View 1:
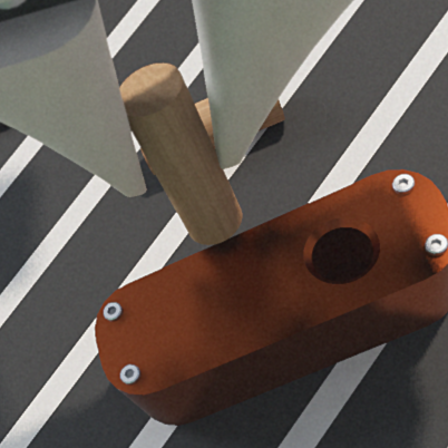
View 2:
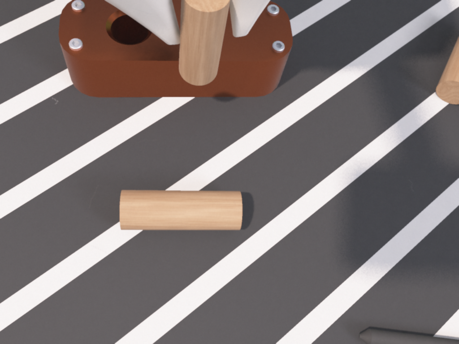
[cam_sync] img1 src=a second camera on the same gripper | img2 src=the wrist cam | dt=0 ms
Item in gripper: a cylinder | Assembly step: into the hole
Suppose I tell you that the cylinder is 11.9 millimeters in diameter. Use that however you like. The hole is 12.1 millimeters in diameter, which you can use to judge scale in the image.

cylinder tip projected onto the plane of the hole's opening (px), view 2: (197, 71)
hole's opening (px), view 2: (129, 26)
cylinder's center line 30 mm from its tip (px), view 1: (161, 113)
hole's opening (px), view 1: (341, 250)

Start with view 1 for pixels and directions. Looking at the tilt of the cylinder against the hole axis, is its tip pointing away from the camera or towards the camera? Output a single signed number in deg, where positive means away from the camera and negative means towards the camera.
-5

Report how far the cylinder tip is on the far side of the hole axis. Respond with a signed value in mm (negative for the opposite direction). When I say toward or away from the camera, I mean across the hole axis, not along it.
17

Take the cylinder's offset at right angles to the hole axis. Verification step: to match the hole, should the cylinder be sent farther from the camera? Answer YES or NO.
NO
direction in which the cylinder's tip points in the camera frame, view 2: [-0.12, 0.33, 0.94]
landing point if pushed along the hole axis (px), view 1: (217, 225)
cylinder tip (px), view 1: (214, 221)
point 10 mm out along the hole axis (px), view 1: (334, 222)
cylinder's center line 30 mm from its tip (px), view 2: (205, 5)
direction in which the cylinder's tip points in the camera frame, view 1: [0.31, 0.44, 0.85]
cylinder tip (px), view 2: (198, 68)
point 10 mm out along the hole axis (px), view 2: (127, 3)
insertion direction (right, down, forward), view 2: [-0.11, 0.41, 0.90]
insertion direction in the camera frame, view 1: [0.29, 0.36, 0.89]
